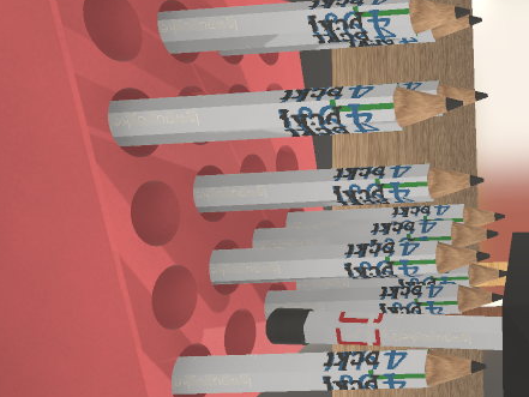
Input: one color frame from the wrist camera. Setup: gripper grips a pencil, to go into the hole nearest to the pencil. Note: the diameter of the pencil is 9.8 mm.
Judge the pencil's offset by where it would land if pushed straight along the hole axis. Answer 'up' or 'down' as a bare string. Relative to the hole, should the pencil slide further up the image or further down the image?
down
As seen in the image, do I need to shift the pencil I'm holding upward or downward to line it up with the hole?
downward
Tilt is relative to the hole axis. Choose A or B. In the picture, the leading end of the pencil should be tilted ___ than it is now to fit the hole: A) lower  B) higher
A
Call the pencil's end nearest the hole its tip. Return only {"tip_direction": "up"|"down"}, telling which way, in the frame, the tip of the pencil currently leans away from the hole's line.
{"tip_direction": "up"}
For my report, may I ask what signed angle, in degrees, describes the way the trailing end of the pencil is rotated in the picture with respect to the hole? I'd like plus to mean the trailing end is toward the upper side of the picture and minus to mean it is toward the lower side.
-3.6°
